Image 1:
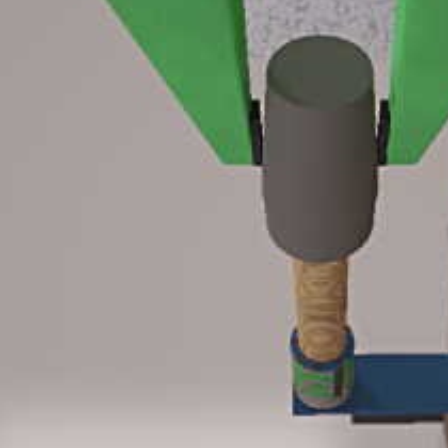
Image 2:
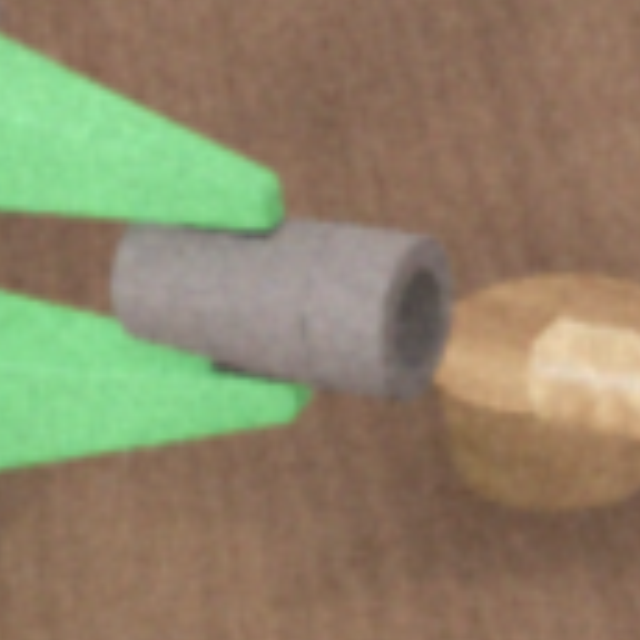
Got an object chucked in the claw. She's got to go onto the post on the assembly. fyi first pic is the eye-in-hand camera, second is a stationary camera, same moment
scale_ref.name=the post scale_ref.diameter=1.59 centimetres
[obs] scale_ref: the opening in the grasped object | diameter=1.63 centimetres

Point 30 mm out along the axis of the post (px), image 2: (371, 339)

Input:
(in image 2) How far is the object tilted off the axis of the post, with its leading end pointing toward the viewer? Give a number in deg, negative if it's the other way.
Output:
0
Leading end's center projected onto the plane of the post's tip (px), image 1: (321, 274)
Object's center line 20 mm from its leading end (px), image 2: (305, 302)
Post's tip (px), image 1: (319, 248)
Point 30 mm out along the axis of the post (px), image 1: (318, 181)
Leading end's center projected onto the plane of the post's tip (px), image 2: (568, 345)
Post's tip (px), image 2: (546, 370)

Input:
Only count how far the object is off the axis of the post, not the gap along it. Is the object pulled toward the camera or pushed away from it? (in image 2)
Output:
pushed

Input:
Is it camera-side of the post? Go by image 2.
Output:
No.
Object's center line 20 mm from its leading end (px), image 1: (320, 165)
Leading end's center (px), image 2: (417, 319)
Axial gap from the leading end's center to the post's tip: 26.0 mm
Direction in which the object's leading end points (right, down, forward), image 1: [0.00, 0.49, 0.87]
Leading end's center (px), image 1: (320, 218)
